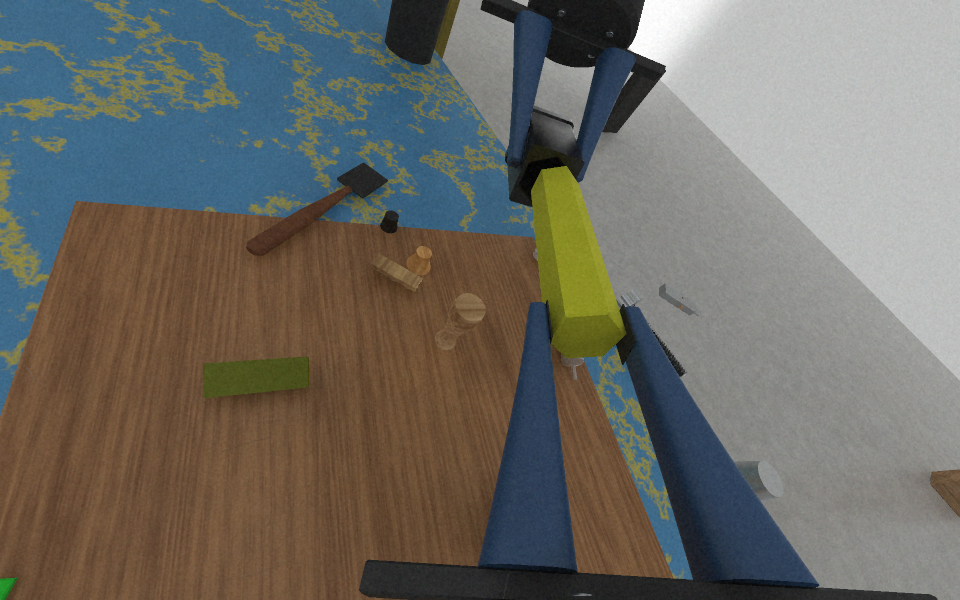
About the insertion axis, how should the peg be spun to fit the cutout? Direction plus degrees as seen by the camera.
CCW 2°
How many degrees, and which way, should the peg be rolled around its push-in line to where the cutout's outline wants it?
2° counterclockwise.
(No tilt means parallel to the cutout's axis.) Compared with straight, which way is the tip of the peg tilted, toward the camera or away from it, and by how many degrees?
Away from the camera, 5°
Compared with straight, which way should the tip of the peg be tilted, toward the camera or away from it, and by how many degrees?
Toward the camera, 5°
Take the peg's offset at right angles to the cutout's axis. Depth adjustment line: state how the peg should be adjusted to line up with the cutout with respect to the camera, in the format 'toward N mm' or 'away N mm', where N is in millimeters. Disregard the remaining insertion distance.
toward 4.8 mm
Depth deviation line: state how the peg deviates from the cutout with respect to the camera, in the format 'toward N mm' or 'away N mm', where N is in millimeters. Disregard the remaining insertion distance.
away 4.8 mm
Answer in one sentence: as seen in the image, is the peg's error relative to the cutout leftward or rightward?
Its error is rightward.
